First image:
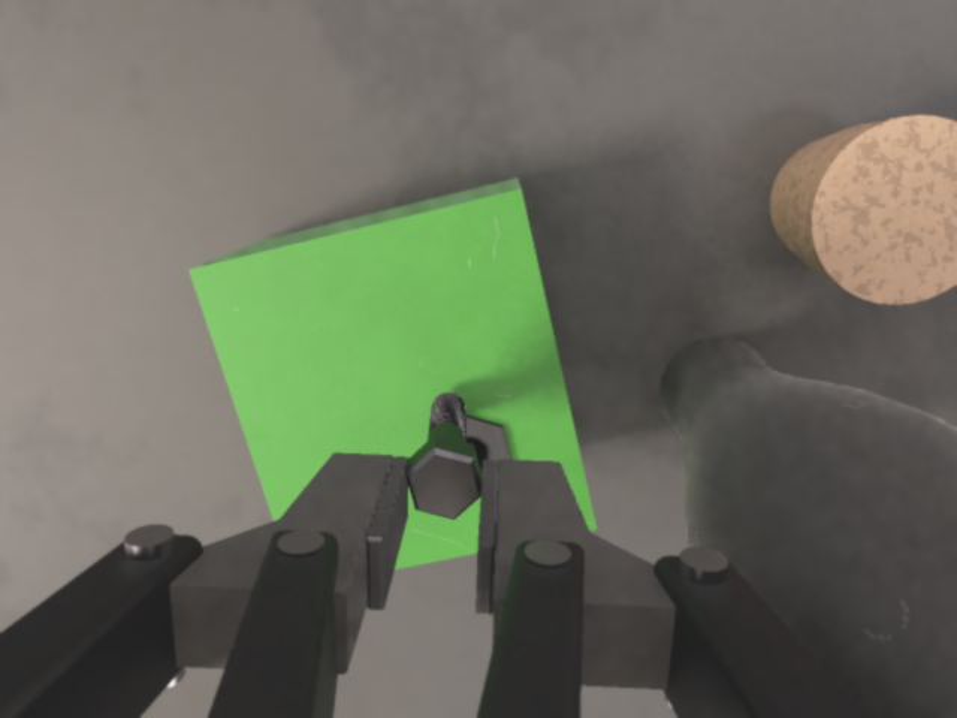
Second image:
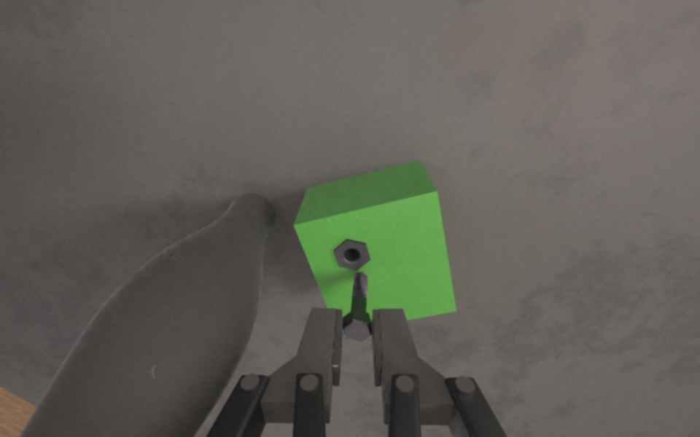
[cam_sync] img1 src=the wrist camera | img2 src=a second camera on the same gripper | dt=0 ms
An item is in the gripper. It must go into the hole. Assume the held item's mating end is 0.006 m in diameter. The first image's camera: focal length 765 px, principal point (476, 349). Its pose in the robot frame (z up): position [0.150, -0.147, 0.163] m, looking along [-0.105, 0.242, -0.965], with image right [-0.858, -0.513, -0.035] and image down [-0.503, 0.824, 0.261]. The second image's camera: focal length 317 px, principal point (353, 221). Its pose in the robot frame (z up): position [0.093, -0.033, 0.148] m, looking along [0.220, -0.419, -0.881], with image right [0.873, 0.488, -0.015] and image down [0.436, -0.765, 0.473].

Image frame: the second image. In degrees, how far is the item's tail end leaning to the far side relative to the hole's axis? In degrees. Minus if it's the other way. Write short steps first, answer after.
Tip at (360, 276)
30 mm back along its center line: (356, 331)
If it were straight, that would be at (361, 332)
The difference has a component of 0.4 px to the near side
At about 2.11 px/mm, that's 0.4 / 2.11 = 0.2 mm
Its tail end leans asin(0.2 / 30) = 0° that way
So: 0
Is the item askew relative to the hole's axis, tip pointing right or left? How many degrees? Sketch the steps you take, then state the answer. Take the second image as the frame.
Tip at (360, 276)
30 mm back along its center line: (356, 331)
If it were straight, that would be at (361, 332)
The difference has a component of 4.5 px left
At about 2.96 px/mm, that's 4.5 / 2.96 = 1.5 mm
Its tail end leans asin(1.5 / 30) = 3° that way, so its tip points right
So: 3° right
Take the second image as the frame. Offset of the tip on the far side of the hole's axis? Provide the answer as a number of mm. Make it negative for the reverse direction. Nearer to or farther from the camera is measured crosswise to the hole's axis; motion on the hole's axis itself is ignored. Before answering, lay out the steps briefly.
The second image: tip at (360, 276), hole at (352, 256)
The first image: tip at (448, 408), hole at (469, 456)
Let g be the gap along the axis, d the offset away from the second image's camera, and s the offset to the right in the second image
s ≈ 3.8 mm
In the second image it looks 8.6 mm out along the axis: 0.57 g + 0.82 d - 0.02 s = 8.6
In the first image it looks -7.7 mm out along the axis: 0.4 g - 0.92 d + 0.07 s = -7.7
Solving: g = 1.7 mm, d = 9.4 mm
So: +9.4
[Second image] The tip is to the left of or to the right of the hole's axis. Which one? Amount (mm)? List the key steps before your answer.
Tip at (360, 276), hole at (352, 256)
Gap along the axis ≈ 1.7 mm
Pushed straight in, it lands at (360, 274)
Its miss has a component of 9.1 px right
Scale that way ≈ 2.39 px/mm
Offset = 9.1 / 2.39 = 3.8 mm
So: 3.8 mm right
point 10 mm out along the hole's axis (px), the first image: (467, 481)
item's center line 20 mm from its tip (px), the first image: (446, 455)
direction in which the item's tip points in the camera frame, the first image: [-0.02, -0.27, 0.96]
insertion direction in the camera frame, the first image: [0.04, -0.26, 0.96]
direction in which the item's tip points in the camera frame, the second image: [0.07, -0.47, 0.88]
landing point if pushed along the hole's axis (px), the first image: (449, 404)
